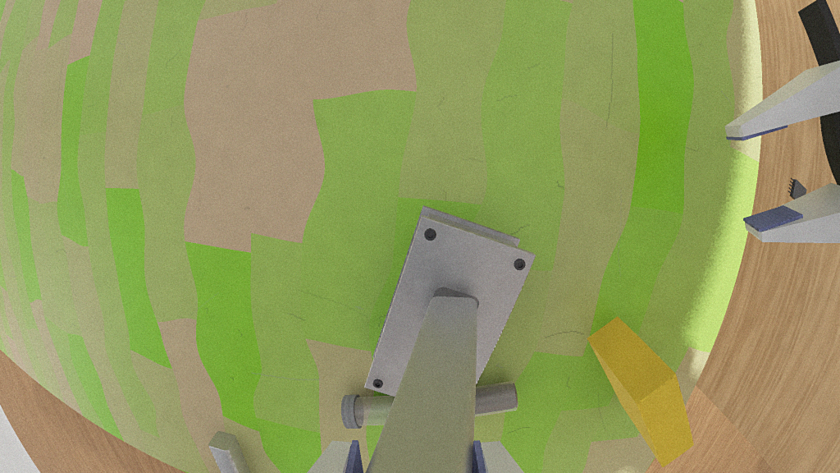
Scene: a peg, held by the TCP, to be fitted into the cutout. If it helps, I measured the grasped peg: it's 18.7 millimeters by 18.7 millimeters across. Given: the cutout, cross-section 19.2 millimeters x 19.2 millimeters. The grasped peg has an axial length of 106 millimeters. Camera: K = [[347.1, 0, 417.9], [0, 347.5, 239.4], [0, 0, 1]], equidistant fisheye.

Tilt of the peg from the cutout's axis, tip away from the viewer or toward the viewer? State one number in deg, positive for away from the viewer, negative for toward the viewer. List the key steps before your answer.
If it were straight, the peg would be seen about 27° from end-on
It's seen about 24° from end-on
Its back end leans 27 - 24 = 3° toward the viewer, so its tip points away from the viewer
Final answer: 3
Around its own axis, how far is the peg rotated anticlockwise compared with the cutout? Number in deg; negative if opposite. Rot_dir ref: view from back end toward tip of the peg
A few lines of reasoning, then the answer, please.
Across its tip, its midline runs from [430, 317] to [475, 319]
Matched to the cutout, that would run from [431, 310] to [473, 325]
So it's rolled about 18° anticlockwise
Final answer: 18
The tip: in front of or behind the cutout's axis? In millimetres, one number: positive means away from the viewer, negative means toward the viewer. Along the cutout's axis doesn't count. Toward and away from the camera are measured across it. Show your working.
Tip at [452, 318], cutout at [451, 312]
Gap along the axis ≈ 6.1 mm
Pushed straight in, it lands at [452, 311]
Its miss has a component of 0.3 px toward the viewer
Scale that way ≈ 2.16 px/mm
Offset = 0.3 / 2.16 = 0.1 mm
Final answer: -0.1
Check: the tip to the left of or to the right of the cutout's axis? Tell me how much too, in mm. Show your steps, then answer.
Tip at [452, 318], cutout at [451, 312]
Gap along the axis ≈ 6.1 mm
Pushed straight in, it lands at [452, 311]
Its miss has a component of 0.2 px to the right
Scale that way ≈ 2.41 px/mm
Offset = 0.2 / 2.41 = 0.1 mm
Final answer: 0.1 mm right
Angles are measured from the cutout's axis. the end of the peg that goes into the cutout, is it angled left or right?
right
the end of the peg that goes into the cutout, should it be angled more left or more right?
left
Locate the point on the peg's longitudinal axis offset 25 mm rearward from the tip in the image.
[447, 348]
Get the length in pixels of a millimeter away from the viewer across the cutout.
2.2
